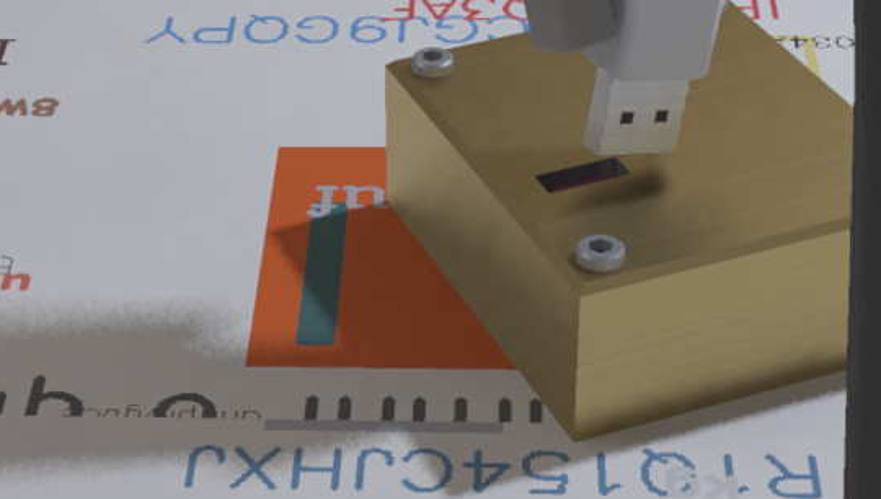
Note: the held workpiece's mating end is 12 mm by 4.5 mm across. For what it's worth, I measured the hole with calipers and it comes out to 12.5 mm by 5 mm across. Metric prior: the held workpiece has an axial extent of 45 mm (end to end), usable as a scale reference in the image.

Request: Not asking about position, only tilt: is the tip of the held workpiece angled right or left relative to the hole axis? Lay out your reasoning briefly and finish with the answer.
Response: Tip at [628, 148]
20 mm back along its center line: [656, 10]
If it were straight, that would be at [635, 18]
The difference has a component of 20.7 px right
At about 7.67 px/mm, that's 20.7 / 7.67 = 2.7 mm
Its rear end leans asin(2.7 / 20) = 8° that way, so its tip points left
Answer: left
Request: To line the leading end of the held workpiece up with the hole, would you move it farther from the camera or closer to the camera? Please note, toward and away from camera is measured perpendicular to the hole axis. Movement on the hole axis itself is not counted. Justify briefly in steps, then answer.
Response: Tip at [628, 148], hole at [582, 174]
Gap along the axis ≈ 3.6 mm
Pushed straight in, it lands at [627, 171]
Its miss has a component of 5.2 px farther from the camera
Scale that way ≈ 3.83 px/mm
Offset = 5.2 / 3.83 = 1.4 mm
Answer: closer
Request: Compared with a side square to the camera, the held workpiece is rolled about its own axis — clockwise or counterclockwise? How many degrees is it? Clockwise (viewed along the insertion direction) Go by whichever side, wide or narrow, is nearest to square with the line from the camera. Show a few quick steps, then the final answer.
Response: Across its tip, its midline runs from [589, 150] to [667, 146]
Square to the camera, that would run from [585, 140] to [672, 156]
So it's rolled about 32° counterclockwise
Answer: 32 deg counterclockwise
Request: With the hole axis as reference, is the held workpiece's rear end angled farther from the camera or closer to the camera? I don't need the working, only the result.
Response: farther
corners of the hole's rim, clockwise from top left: [533, 175], [615, 156], [632, 173], [549, 193]
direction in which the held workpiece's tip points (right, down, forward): [-0.11, 0.86, 0.49]
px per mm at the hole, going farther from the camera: 3.8
